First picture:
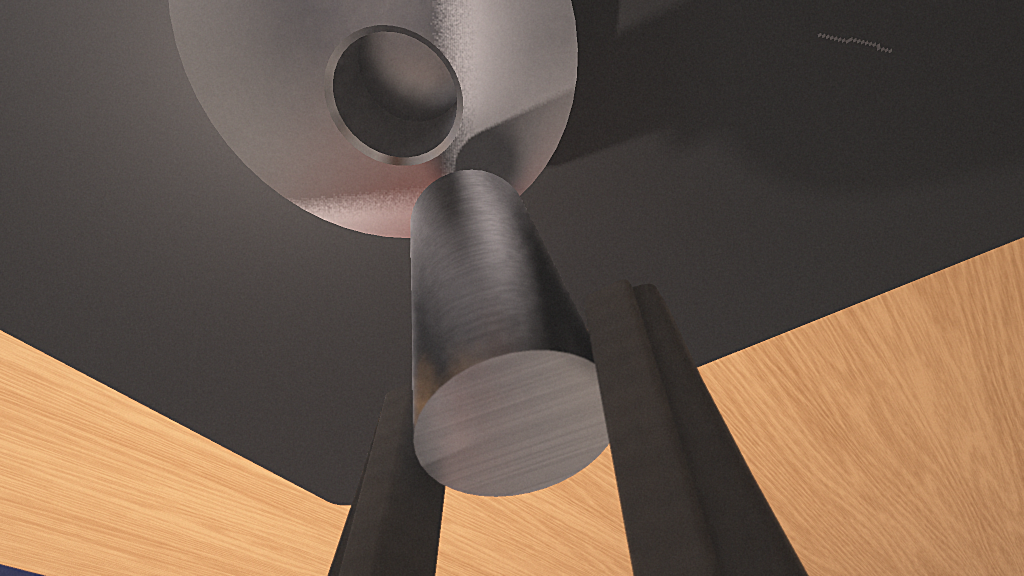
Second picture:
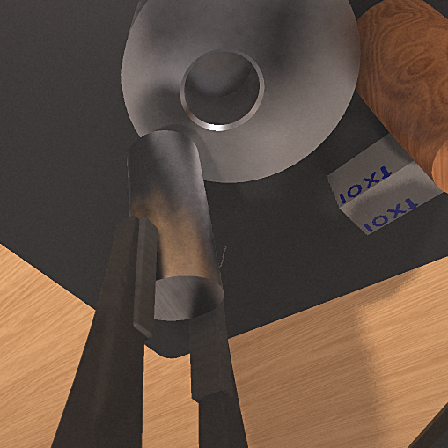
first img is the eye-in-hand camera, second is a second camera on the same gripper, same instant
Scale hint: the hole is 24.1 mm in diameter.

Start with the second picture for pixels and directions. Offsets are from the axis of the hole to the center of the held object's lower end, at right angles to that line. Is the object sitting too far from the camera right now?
Yes
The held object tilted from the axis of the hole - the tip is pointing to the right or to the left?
left
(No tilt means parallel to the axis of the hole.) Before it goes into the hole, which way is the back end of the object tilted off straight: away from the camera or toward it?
The back end is tilted 10° away from the camera.
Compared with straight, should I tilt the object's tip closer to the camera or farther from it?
Farther from the camera.
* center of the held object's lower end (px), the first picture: [469, 226]
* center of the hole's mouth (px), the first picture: [394, 101]
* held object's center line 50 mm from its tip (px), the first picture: [519, 423]
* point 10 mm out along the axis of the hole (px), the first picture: [384, 120]
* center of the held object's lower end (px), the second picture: [163, 159]
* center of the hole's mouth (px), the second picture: [221, 92]
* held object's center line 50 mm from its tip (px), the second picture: [178, 296]
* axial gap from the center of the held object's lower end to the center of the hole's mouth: 15.0 mm
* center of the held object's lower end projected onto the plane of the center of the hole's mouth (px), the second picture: [164, 135]
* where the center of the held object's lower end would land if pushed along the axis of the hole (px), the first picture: [473, 190]
